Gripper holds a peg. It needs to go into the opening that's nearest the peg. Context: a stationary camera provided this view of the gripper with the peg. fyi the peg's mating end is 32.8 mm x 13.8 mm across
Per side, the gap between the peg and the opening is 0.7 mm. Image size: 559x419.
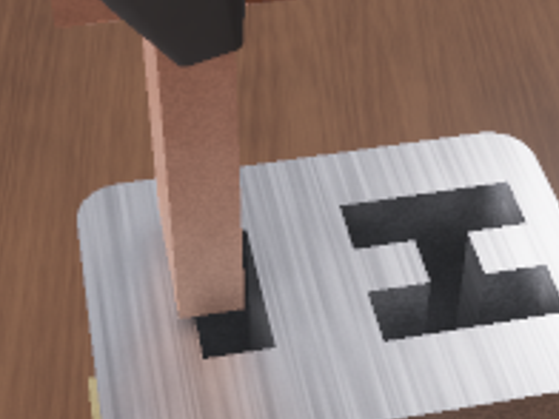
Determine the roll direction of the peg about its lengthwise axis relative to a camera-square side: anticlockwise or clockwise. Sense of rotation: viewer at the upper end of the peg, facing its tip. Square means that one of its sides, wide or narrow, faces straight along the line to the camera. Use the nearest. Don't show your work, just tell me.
Anticlockwise
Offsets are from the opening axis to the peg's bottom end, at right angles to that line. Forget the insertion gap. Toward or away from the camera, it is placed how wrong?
Too far away from the camera
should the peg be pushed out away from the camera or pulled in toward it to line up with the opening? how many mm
pulled in toward the camera, 8 mm
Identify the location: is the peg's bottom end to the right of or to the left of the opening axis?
Left
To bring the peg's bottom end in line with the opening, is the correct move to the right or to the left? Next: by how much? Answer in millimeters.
5 mm right
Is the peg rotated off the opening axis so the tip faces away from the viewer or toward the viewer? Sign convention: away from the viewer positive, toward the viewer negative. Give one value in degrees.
0
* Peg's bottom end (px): [200, 256]
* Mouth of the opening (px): [225, 291]
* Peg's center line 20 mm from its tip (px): [195, 191]
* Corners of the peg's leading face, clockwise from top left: [158, 208], [219, 199], [244, 308], [179, 318]
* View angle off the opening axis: 41 degrees
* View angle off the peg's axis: 42 degrees
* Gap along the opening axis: 2 mm
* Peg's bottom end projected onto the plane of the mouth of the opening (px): [200, 263]
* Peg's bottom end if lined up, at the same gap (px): [225, 284]
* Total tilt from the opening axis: 0 degrees
